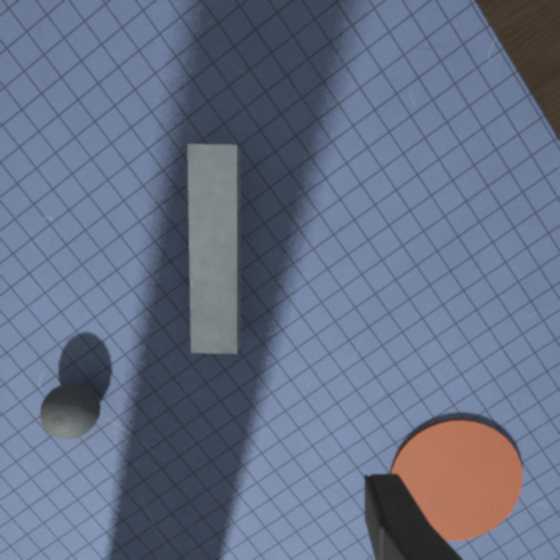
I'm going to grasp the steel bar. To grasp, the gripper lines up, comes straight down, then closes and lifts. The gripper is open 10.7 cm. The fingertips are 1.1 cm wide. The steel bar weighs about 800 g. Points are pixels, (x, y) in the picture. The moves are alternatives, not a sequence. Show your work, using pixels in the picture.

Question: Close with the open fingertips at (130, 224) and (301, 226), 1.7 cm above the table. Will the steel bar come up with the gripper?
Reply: Way in: clear.
The fingers overlap it by 1.0 cm from their tips.
Width at the pads: 2.8 cm
Once gripped, the pads press on it head-on.
Weight: about 800 g
Center of mass: (216, 250), 1.6 cm horizontally from the middle of where it's gripped
The pads can hold that.
Answer: Yes

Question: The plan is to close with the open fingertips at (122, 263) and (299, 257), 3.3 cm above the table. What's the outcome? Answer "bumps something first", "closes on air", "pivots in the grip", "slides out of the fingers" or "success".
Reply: Way in: clear.
Between the pads: nothing. They close 0.6 cm short of it.
Answer: closes on air

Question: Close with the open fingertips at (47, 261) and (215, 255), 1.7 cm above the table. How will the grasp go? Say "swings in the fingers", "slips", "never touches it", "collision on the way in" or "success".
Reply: Way in: a finger hits the steel bar at (213, 248).
Answer: collision on the way in

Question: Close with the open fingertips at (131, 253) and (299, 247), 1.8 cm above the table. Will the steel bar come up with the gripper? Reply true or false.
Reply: Way in: clear.
The fingers overlap it by 1.0 cm from their tips.
Width at the pads: 2.9 cm
Once gripped, the pads press on it head-on.
Weight: about 800 g
Center of mass: (216, 250), 0.1 cm horizontally from the middle of where it's gripped
The pads can hold that.
Answer: true

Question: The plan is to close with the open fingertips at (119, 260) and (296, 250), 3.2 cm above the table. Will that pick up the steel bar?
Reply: Way in: clear.
Between the pads: nothing. They close 0.5 cm short of it.
Answer: No.

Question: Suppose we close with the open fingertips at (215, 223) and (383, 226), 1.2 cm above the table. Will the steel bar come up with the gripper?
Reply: Way in: a finger hits the steel bar at (211, 233).
Answer: No.
